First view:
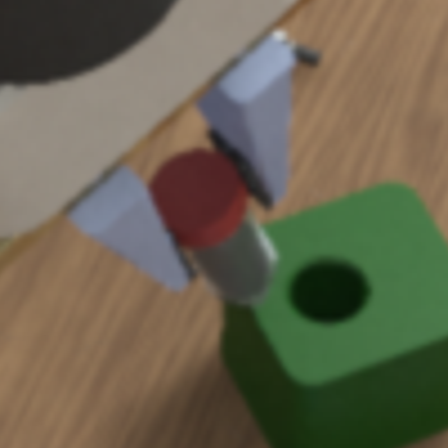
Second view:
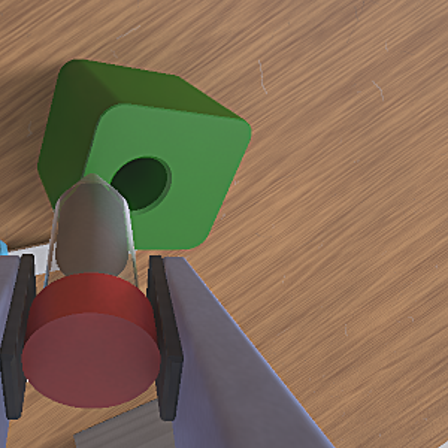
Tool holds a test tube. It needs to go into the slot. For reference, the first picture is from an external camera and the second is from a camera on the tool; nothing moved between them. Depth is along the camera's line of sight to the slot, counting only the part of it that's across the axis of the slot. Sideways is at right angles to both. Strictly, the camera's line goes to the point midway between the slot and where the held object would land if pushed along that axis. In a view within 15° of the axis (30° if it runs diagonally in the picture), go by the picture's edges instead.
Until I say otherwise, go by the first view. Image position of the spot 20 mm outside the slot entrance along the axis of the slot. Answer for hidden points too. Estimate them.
(330, 230)
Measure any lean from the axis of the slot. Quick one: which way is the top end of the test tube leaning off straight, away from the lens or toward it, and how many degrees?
Toward the lens, 10°
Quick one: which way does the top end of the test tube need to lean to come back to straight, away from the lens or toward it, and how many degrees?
Away from the lens, 10°
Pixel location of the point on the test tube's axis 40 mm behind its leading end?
(202, 206)
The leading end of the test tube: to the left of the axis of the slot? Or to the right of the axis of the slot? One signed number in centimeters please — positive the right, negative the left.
-1.4
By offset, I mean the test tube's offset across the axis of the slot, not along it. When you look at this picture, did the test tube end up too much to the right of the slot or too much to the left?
left
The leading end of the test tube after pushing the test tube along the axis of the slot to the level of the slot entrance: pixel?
(257, 305)
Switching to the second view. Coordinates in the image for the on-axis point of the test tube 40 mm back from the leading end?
(91, 321)
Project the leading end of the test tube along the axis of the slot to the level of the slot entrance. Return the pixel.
(89, 175)
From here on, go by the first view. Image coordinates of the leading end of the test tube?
(257, 298)
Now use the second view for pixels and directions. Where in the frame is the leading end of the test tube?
(92, 180)
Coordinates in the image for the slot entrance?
(140, 186)
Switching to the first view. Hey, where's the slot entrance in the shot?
(327, 290)
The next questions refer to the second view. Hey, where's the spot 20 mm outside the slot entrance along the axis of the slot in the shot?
(178, 238)
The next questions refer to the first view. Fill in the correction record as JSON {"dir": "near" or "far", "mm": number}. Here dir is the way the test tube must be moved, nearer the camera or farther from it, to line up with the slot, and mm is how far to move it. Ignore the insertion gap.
{"dir": "far", "mm": 4}
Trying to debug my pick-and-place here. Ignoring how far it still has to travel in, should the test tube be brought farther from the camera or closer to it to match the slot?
Farther
